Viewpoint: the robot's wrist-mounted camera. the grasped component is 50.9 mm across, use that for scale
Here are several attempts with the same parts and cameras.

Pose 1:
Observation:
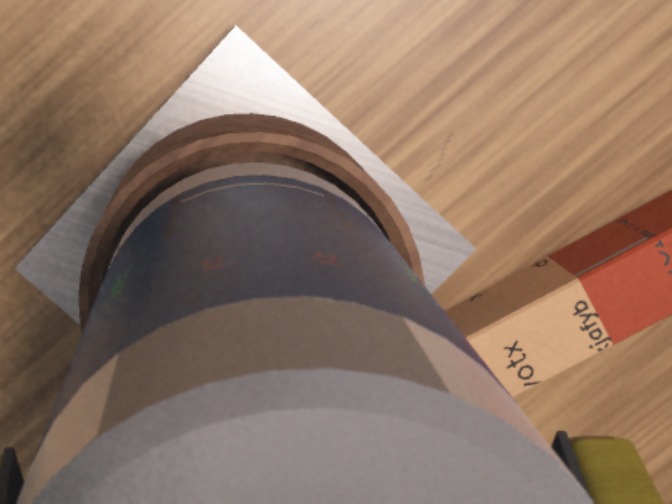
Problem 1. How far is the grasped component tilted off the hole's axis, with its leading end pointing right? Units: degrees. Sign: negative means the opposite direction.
0.0
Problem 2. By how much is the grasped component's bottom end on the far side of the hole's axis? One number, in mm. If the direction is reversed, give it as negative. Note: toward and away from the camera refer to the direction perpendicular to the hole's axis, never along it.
0.0
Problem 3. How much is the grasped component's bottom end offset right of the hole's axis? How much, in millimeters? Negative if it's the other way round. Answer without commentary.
0.0
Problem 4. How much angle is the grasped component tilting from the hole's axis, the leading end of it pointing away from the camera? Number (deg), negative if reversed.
0.0
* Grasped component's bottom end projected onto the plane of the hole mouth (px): (251, 303)
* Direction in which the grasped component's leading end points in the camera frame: [0.00, -0.15, 0.99]

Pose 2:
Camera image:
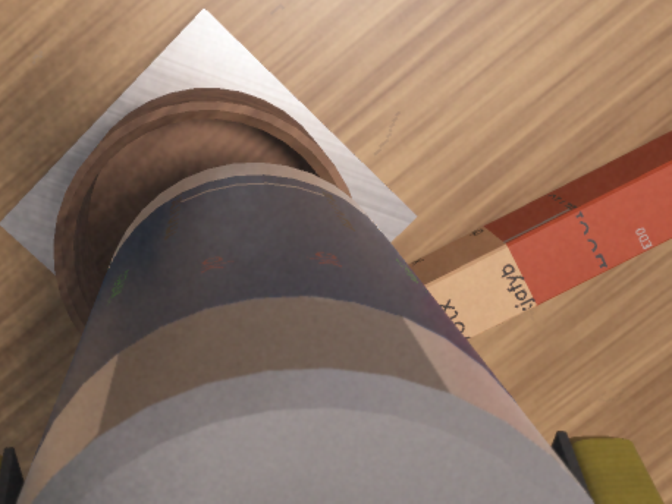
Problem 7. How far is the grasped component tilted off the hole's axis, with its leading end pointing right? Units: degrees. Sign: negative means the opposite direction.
0.0
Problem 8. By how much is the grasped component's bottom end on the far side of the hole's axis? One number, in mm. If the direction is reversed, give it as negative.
+3.7
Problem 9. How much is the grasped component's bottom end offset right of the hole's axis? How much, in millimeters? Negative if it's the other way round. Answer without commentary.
+7.4
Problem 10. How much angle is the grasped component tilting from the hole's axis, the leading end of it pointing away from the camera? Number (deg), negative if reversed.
+0.4
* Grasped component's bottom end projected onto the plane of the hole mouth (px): (246, 270)
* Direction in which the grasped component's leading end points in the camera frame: [0.00, -0.15, 0.99]

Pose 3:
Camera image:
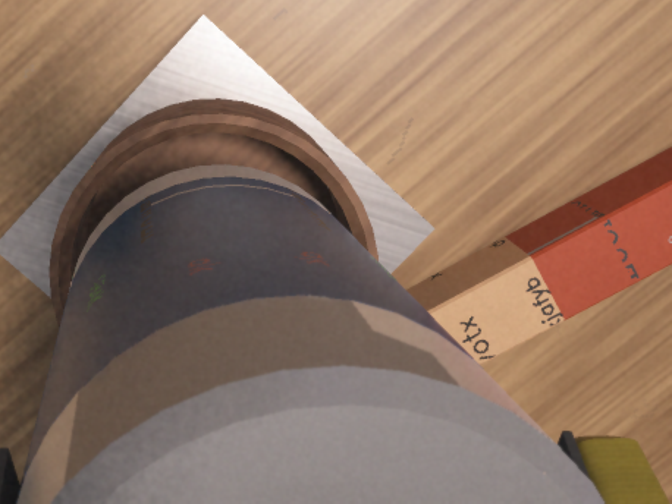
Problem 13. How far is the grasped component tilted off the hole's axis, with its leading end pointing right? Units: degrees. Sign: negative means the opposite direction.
-4.6
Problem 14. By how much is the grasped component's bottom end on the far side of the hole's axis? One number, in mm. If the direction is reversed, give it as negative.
+2.5
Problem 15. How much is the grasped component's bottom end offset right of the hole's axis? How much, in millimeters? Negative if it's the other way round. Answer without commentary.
+0.4
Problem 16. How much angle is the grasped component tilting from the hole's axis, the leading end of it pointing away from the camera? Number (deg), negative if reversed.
+0.2
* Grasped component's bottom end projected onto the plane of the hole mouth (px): (216, 290)
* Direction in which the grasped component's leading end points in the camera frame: [-0.08, -0.15, 0.99]

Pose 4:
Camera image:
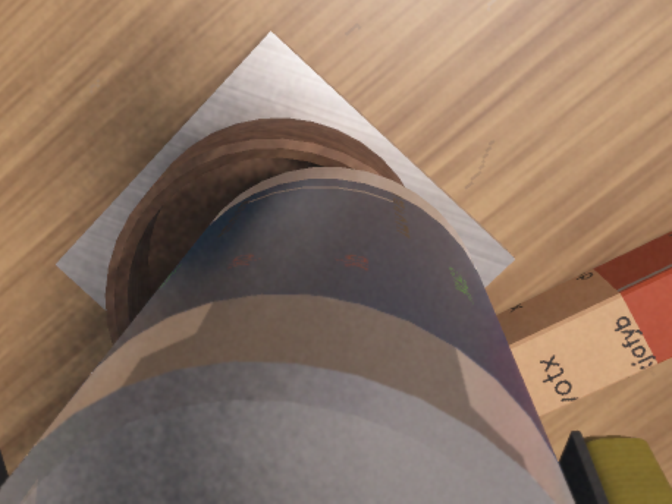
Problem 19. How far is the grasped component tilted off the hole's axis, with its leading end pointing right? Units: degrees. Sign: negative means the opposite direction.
+4.2
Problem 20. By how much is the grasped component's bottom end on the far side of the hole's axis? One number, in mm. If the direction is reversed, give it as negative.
-0.7
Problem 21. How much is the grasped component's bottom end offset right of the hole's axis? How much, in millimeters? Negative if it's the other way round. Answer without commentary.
+9.8
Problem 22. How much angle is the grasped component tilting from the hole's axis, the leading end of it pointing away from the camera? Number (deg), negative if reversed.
+1.1
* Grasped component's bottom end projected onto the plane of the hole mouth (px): (329, 306)
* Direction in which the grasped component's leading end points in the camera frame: [0.18, -0.14, 0.97]

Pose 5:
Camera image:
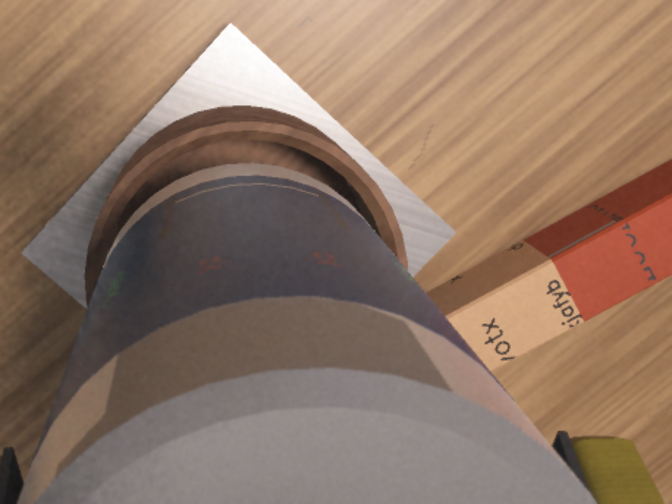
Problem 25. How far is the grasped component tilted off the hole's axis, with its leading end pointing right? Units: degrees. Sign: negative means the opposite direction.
0.0
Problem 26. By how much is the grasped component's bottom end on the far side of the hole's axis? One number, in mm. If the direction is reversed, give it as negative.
+0.4
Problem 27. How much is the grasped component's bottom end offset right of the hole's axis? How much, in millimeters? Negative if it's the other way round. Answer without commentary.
-1.0
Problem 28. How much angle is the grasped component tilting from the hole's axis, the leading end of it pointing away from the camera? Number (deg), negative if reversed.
0.0
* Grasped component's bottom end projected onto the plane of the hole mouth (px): (241, 284)
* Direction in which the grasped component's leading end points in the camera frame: [-0.02, -0.15, 0.99]

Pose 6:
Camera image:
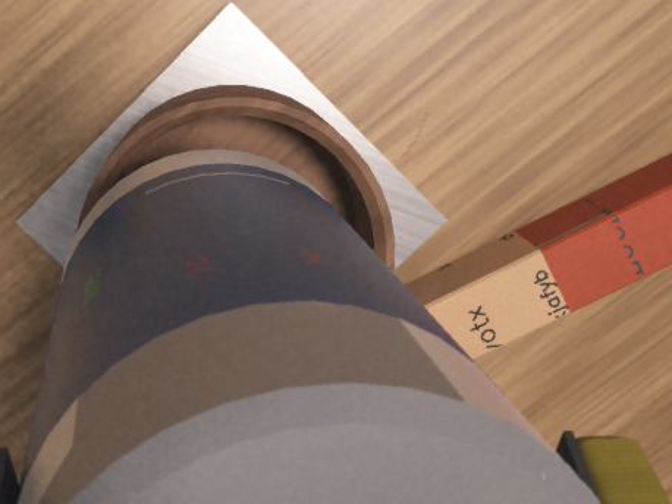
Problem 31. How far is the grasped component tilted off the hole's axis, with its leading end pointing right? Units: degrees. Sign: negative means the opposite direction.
-5.4
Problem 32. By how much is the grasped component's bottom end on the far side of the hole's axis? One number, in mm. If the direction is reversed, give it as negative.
+1.9
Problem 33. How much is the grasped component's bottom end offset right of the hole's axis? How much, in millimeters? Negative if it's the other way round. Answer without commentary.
-4.8
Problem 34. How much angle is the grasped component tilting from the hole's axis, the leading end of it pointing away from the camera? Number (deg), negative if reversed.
-2.5
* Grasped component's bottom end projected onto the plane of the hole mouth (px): (210, 267)
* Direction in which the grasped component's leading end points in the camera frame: [-0.10, -0.19, 0.98]

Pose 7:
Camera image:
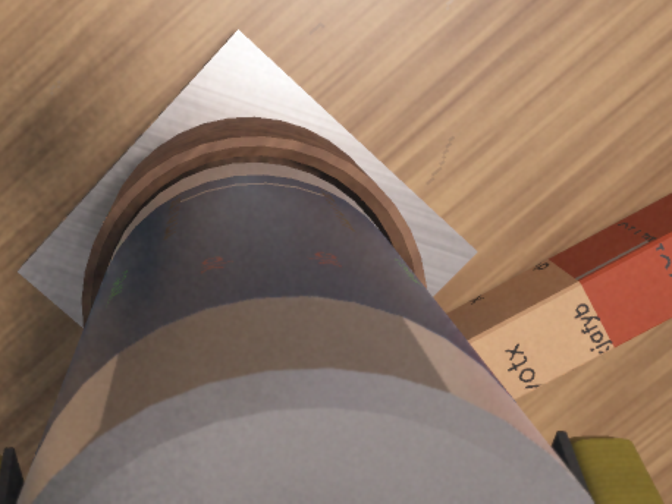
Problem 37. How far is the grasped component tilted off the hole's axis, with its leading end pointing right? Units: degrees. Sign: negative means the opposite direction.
-0.1
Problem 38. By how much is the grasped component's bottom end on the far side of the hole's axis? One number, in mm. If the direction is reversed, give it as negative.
-0.9
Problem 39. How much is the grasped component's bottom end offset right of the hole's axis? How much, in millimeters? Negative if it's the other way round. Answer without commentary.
-0.5
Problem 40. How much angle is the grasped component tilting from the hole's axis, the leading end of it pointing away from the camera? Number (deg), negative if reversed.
0.0
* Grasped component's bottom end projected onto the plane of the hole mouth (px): (250, 302)
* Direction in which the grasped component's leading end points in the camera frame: [0.00, -0.15, 0.99]

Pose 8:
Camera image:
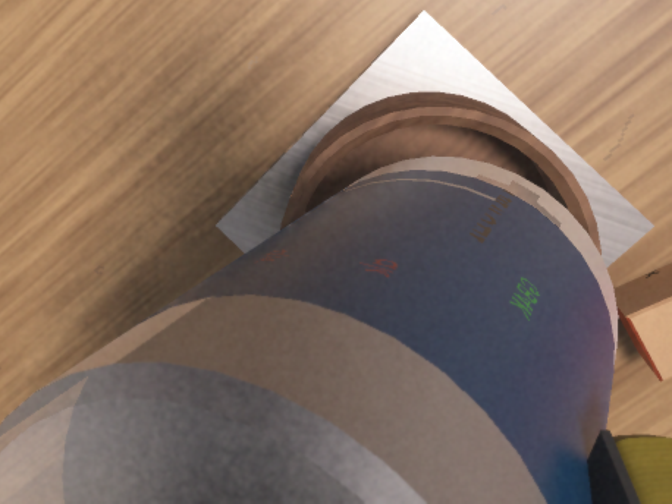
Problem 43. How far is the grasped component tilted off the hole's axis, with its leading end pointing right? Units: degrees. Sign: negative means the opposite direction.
+16.6
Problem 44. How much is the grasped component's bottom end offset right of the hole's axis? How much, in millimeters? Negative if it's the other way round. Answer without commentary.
+0.7
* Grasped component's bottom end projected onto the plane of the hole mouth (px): (438, 262)
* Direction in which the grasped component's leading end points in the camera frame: [0.46, -0.17, 0.87]
